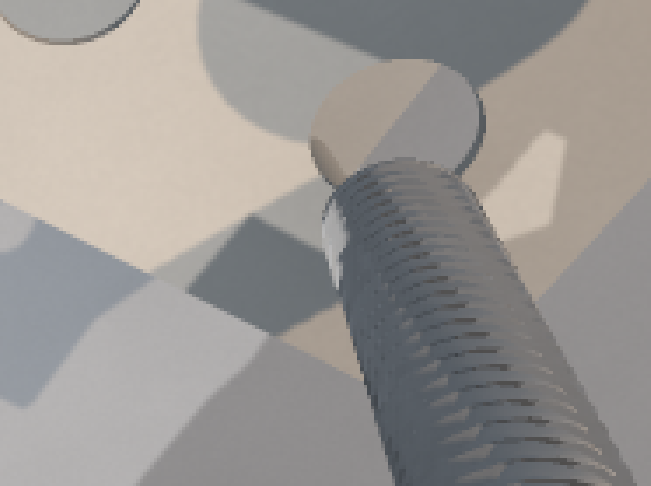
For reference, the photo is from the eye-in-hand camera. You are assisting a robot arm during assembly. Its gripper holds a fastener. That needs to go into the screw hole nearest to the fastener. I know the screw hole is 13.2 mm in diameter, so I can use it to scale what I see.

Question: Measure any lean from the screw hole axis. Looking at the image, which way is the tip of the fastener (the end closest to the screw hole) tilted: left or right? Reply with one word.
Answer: right

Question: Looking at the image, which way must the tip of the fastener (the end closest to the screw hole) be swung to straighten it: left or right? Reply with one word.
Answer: left

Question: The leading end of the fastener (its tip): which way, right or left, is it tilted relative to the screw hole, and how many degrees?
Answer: Right, 6°

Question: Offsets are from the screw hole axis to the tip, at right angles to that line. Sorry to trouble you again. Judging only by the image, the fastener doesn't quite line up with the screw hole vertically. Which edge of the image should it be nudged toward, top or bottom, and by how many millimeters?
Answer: Top, 7 mm
